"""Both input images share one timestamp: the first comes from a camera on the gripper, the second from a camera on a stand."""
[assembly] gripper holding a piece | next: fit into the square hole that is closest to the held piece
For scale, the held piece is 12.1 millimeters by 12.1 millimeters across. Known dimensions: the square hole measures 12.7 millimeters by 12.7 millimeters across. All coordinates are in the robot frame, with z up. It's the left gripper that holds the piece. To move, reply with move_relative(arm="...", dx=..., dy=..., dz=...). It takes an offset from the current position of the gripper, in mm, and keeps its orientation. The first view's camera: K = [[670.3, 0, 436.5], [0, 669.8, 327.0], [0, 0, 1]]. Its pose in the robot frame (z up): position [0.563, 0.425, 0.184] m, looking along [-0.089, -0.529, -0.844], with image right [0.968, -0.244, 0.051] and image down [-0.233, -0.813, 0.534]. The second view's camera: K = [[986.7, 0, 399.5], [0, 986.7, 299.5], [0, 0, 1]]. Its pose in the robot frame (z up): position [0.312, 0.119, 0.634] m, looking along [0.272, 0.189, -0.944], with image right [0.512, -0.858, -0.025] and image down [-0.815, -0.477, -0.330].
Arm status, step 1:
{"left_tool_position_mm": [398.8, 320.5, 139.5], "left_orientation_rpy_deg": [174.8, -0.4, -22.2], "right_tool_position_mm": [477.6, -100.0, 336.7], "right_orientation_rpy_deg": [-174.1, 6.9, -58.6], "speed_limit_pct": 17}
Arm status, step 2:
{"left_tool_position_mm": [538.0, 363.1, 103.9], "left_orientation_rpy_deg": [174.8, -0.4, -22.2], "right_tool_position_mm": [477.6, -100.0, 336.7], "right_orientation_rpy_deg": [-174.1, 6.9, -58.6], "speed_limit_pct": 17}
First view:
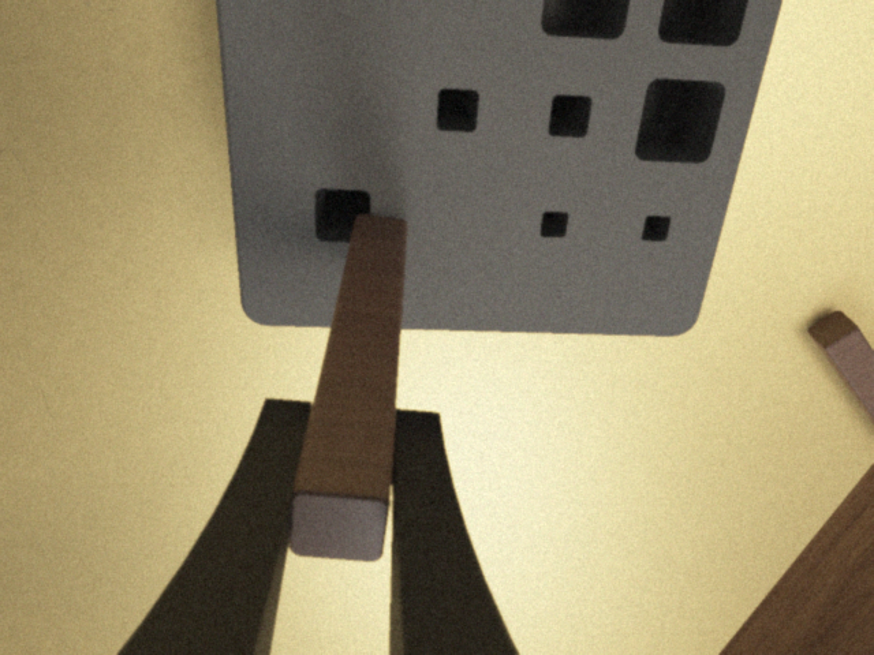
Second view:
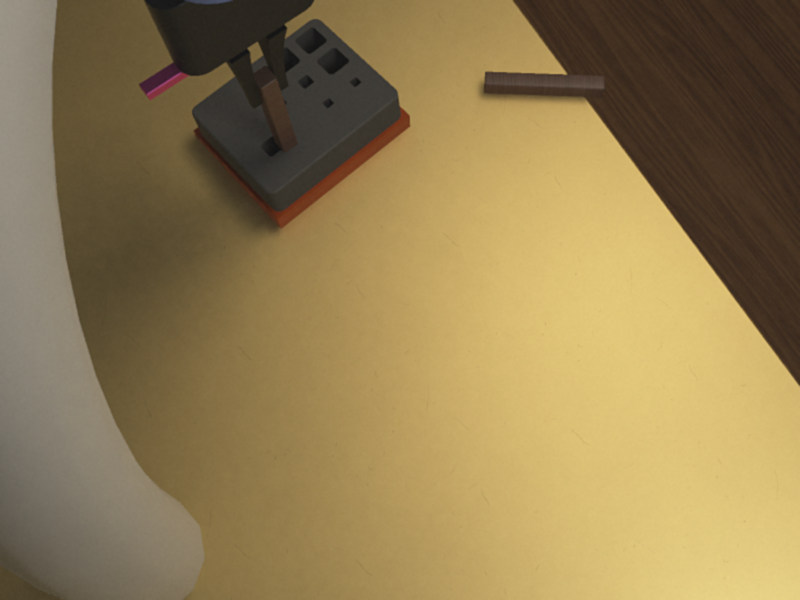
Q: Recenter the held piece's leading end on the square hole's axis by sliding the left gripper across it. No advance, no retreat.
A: move_relative(arm="left", dx=-6.7, dy=7.4, dz=-0.4)
